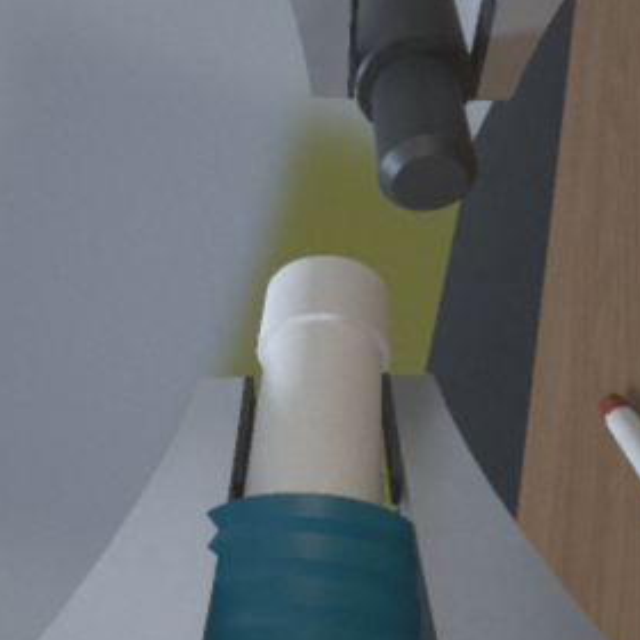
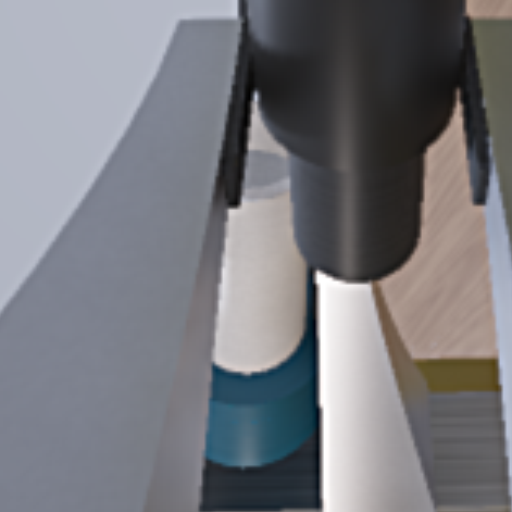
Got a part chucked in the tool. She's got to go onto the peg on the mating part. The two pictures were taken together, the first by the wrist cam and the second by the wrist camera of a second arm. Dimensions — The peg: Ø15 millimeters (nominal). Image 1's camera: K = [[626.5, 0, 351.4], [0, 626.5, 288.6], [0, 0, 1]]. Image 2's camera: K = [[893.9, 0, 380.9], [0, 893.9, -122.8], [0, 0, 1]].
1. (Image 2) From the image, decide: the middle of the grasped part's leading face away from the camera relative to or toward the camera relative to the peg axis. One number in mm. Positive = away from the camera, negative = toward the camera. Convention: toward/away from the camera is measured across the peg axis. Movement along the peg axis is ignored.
20.4
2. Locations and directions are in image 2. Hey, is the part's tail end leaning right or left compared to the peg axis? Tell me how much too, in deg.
Left, 4 degrees
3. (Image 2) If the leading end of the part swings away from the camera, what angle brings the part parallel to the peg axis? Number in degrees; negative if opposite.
-4
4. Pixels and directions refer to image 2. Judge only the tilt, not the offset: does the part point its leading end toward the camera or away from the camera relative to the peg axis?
Away
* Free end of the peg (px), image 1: (429, 184)
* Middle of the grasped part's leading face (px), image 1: (328, 298)
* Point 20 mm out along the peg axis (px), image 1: (445, 289)
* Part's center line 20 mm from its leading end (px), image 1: (320, 402)
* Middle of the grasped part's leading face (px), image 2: (251, 142)
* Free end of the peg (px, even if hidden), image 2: (357, 234)
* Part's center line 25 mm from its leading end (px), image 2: (251, 259)
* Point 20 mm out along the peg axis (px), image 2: (357, 326)
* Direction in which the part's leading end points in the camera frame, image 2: [0.07, -0.87, -0.49]
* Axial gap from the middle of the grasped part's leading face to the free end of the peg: 6.6 mm
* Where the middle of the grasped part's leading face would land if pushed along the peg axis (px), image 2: (248, 109)
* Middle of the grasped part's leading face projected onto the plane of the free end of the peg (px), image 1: (328, 268)
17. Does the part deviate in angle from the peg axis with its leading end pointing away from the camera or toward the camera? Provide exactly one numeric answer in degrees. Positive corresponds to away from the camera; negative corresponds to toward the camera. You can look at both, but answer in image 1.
5
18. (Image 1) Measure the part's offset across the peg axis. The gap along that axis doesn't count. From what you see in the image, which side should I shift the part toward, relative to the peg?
The right
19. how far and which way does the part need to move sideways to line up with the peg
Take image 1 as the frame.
16.8 mm right
